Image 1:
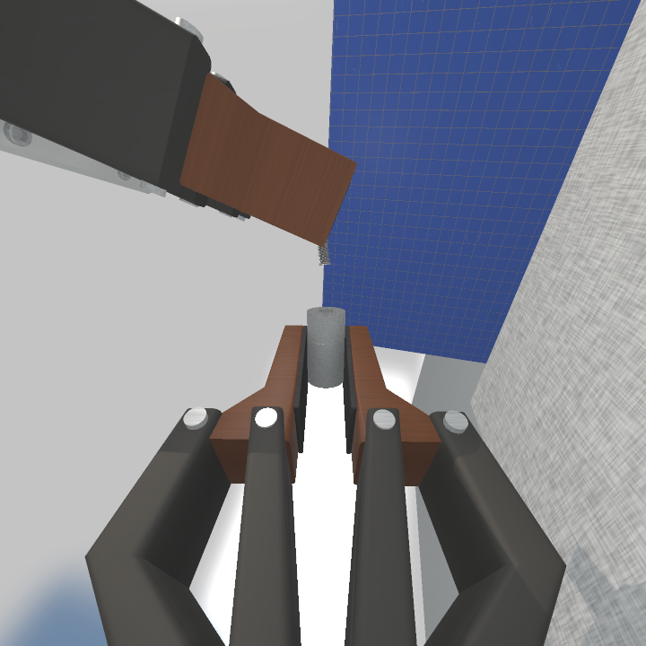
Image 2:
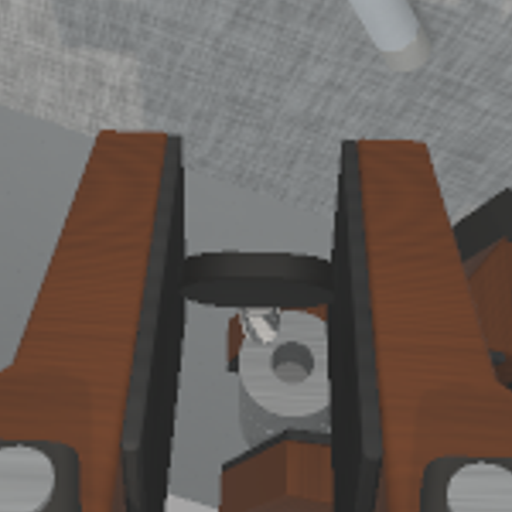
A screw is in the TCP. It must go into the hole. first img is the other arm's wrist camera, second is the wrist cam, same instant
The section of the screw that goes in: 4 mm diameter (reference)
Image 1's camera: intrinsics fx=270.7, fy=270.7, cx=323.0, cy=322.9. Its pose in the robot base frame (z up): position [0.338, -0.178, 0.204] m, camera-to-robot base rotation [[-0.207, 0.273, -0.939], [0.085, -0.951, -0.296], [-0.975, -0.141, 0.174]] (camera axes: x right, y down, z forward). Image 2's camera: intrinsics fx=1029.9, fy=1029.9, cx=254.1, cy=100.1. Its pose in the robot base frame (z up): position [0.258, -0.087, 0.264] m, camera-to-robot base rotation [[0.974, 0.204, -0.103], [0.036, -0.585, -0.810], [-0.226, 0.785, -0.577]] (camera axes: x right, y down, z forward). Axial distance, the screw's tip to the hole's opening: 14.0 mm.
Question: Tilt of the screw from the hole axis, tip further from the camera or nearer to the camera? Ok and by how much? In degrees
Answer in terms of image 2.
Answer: 6° further
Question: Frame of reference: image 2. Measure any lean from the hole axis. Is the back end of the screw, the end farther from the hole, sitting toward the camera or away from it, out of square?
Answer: Toward the camera
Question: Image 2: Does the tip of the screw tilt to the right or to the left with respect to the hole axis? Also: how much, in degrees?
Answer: 1° right
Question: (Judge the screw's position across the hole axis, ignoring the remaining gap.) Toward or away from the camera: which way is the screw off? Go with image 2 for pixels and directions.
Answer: Toward the camera
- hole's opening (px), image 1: (326, 310)
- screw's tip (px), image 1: (324, 264)
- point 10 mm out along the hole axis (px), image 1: (326, 279)
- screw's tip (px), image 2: (261, 324)
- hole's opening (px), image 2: (292, 362)
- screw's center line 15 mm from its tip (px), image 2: (257, 285)
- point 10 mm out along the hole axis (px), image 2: (296, 333)
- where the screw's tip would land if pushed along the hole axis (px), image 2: (259, 366)
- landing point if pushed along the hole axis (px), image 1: (324, 308)
